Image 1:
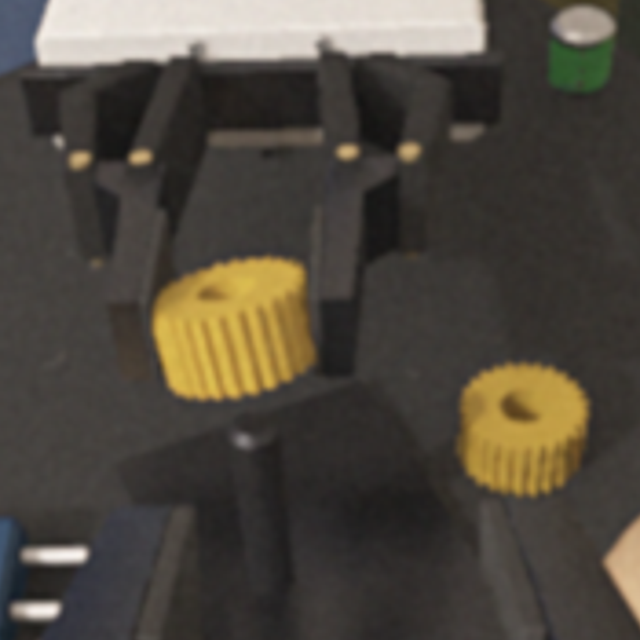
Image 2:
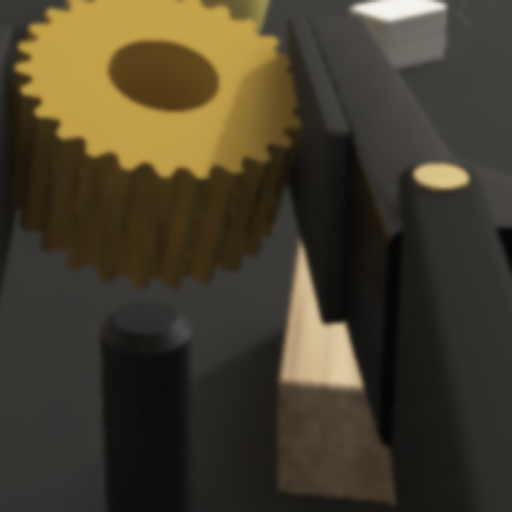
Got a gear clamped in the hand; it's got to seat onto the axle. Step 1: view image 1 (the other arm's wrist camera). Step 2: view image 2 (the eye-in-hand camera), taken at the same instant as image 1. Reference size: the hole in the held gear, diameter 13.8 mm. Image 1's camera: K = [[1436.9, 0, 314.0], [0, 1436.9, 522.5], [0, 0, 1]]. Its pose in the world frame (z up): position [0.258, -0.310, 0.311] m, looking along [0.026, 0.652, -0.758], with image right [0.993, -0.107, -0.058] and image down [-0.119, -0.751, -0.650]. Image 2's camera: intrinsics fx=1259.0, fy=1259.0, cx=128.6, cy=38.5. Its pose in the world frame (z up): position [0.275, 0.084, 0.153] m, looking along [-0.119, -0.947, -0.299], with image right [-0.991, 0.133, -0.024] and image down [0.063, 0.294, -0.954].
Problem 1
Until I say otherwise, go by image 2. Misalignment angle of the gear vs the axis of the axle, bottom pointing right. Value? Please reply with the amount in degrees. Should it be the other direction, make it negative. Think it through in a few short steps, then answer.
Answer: Bottom at (141, 184)
10 mm back along its center line: (153, 126)
If it were straight, that would be at (139, 112)
The difference has a component of 13.1 px right
At about 7.92 px/mm, that's 13.1 / 7.92 = 1.7 mm
Its rear end leans asin(1.7 / 10) = 10° that way, so its bottom points left
So: -10
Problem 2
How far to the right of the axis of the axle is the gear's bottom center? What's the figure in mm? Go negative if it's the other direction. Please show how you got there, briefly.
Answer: Bottom at (141, 184), axle at (145, 317)
Gap along the axis ≈ 19.4 mm
Pushed straight on, it lands at (144, 317)
Its miss has a component of 1.0 px left
Scale that way ≈ 7.44 px/mm
Offset = 1.0 / 7.44 = 0.1 mm
So: -0.1
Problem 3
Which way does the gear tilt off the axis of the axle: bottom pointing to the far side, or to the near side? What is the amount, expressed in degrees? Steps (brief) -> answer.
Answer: If it were straight, the gear would be seen about 66° from end-on
It's seen about 47° from end-on
Its rear end leans 66 - 47 = 19° to the near side, so its bottom points to the far side
So: far side, 19°
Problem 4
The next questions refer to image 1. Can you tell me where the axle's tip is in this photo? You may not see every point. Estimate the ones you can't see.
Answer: (252, 423)
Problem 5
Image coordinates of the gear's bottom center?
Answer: (245, 363)
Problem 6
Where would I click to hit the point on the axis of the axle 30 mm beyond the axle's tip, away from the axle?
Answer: (240, 329)
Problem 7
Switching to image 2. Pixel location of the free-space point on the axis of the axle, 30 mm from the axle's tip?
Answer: (140, 108)
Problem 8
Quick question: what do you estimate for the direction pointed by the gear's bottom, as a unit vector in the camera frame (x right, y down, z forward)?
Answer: [-0.14, 0.79, 0.60]
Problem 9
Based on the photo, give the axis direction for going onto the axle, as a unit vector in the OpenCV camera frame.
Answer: [0.02, 0.95, 0.30]
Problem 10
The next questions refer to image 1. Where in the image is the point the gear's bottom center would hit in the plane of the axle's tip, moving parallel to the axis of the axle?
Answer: (253, 423)
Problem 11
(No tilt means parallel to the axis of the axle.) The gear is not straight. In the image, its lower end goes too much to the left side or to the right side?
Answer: right
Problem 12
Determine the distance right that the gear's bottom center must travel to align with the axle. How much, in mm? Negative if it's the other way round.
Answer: -0.1
